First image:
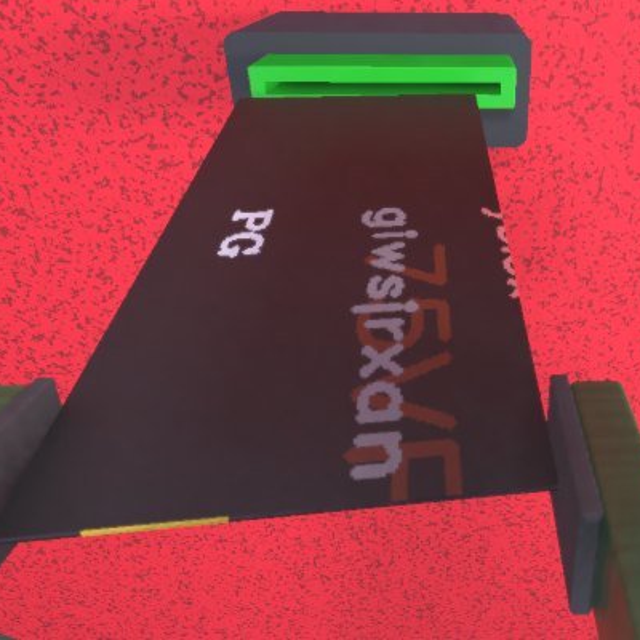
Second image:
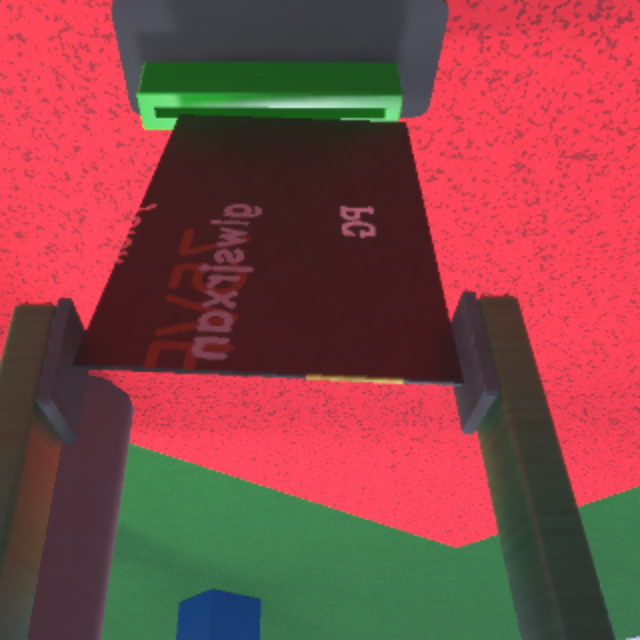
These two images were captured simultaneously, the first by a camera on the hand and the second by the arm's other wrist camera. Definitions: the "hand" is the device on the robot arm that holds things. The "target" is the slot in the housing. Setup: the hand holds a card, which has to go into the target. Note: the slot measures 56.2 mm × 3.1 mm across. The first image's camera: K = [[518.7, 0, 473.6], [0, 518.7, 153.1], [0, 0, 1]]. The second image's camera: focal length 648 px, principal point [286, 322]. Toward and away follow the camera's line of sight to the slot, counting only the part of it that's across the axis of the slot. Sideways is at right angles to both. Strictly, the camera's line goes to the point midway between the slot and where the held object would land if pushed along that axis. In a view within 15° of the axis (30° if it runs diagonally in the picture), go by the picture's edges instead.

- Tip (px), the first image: [360, 96]
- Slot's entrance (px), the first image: [384, 88]
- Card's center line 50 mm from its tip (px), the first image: [333, 250]
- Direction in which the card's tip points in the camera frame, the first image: [-0.10, -0.56, 0.82]
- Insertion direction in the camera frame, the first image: [-0.04, -0.39, 0.92]
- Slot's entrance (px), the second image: [270, 112]
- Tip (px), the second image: [292, 119]
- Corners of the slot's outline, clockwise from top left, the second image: [153, 107], [386, 107], [385, 118], [155, 118]
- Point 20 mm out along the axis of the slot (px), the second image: [270, 165]
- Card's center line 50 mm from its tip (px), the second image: [280, 233]
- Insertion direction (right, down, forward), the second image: [-0.01, -0.79, 0.61]
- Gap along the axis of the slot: 4 mm
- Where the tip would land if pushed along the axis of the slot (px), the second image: [291, 109]
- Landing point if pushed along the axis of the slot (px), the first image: [362, 92]
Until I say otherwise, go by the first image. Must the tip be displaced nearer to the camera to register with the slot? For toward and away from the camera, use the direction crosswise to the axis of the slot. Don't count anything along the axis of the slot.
Yes
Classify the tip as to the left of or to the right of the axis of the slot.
Left
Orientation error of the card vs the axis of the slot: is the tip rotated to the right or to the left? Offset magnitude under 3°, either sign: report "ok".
Left
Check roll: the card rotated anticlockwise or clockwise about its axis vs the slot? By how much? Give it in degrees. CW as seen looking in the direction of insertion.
0.0°
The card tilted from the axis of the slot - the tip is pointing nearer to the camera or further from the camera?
Nearer
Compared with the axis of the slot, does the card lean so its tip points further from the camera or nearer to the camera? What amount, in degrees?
Nearer, 8.5°
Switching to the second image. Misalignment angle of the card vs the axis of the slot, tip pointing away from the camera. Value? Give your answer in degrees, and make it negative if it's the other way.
11.7
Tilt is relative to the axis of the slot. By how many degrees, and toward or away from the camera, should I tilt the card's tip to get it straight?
11.7 degrees, toward the camera.
